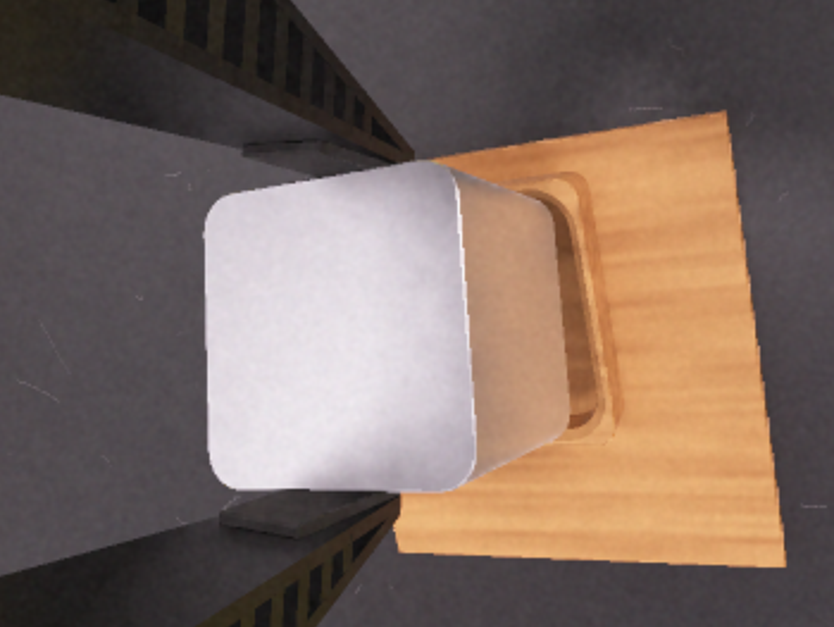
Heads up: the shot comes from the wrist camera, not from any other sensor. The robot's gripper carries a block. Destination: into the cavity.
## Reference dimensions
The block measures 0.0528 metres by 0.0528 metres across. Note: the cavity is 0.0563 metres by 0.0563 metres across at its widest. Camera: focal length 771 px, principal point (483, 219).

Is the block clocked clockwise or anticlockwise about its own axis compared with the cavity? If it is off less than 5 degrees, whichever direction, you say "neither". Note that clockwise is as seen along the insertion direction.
neither
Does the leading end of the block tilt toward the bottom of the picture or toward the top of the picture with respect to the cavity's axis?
down
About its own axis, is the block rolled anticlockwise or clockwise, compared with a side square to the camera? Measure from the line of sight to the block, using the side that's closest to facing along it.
anticlockwise
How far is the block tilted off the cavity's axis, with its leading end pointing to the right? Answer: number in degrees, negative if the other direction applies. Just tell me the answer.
5.2
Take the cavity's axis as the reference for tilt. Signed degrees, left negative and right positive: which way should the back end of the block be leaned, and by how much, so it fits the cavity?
+5.2°
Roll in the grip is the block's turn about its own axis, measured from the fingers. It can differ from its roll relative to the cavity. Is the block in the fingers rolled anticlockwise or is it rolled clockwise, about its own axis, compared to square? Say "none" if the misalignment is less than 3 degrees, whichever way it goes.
anticlockwise
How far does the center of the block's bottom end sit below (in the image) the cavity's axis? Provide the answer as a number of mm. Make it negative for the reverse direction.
-3.2
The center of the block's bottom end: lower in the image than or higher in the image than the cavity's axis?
higher
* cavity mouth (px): (467, 324)
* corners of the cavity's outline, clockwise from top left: (341, 223), (561, 193), (601, 432), (386, 436)
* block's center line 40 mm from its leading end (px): (354, 328)
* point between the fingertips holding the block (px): (373, 327)
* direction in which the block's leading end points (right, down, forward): [0.40, 0.10, 0.91]
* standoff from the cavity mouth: 9.1 mm
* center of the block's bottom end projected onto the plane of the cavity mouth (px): (465, 311)
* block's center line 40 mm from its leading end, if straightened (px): (369, 396)
